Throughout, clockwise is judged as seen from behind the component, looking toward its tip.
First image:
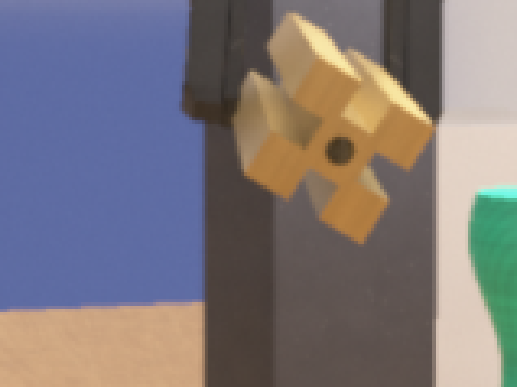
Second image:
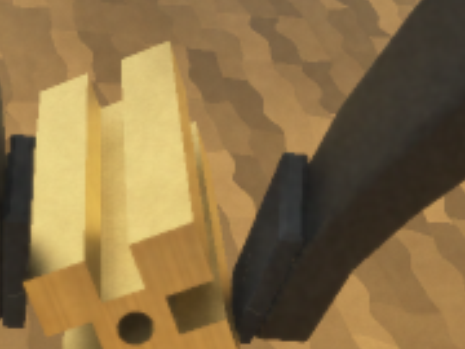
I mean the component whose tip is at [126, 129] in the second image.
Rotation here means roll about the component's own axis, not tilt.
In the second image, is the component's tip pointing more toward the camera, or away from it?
Away
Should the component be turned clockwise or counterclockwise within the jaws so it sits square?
Clockwise
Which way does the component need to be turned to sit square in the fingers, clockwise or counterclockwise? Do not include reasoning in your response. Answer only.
Clockwise
